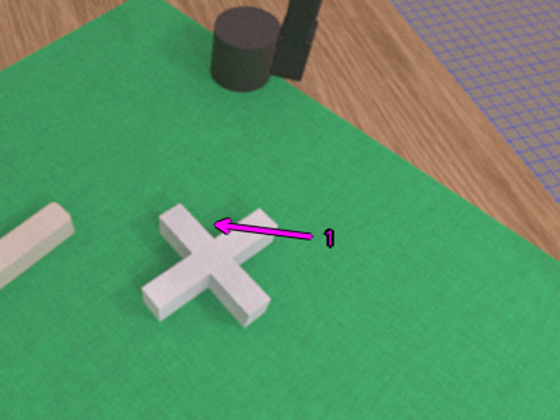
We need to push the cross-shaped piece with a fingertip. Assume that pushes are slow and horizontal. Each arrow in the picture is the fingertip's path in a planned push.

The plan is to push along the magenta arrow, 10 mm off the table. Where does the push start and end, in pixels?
From (310, 236) to (217, 224)

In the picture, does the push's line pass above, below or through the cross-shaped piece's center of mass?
Above it

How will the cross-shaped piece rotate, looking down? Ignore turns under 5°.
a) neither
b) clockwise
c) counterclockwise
c
